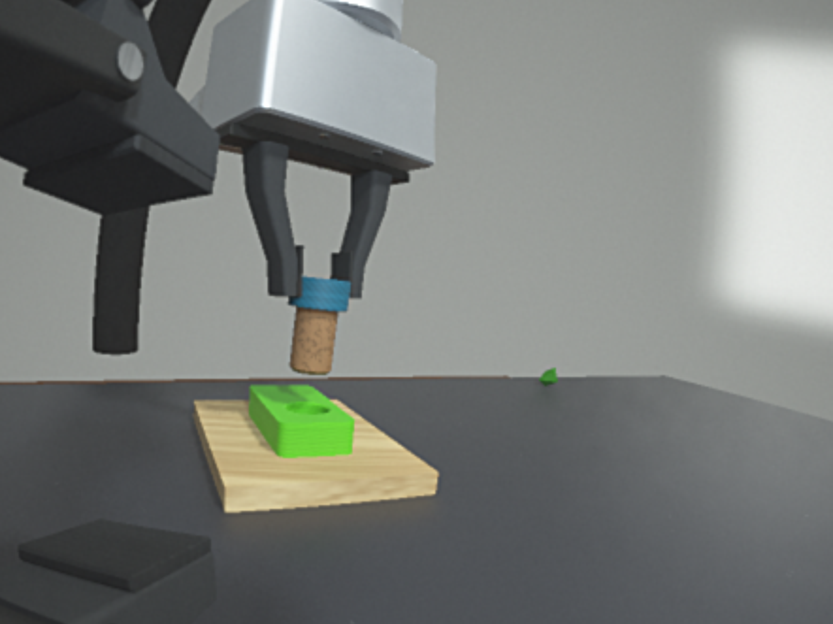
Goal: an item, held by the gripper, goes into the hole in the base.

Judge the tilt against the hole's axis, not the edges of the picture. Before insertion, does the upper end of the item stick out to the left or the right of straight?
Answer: right

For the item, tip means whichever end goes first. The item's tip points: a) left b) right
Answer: a
